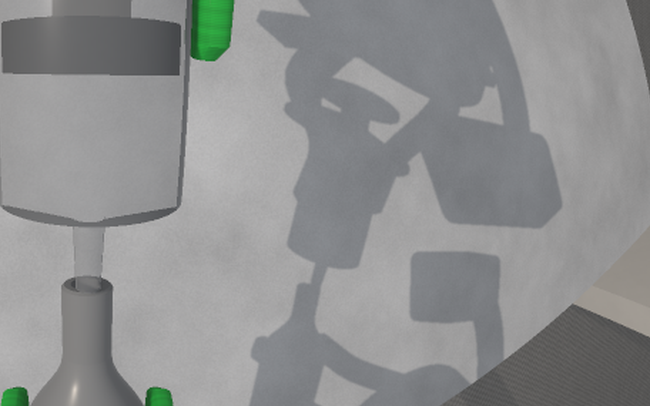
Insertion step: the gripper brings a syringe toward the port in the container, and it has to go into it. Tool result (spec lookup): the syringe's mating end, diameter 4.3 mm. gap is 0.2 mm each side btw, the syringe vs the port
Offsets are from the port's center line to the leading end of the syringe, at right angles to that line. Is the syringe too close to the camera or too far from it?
Too close
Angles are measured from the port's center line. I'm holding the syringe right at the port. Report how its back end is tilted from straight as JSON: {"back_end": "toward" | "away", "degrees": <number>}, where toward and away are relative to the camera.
{"back_end": "toward", "degrees": 6}
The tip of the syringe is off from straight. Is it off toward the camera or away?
away
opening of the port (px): (87, 283)
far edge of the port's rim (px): (87, 278)
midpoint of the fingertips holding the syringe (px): (91, 50)
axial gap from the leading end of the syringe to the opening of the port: 0 mm
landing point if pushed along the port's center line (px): (88, 290)
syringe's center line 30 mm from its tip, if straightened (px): (88, 65)
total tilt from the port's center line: 6°
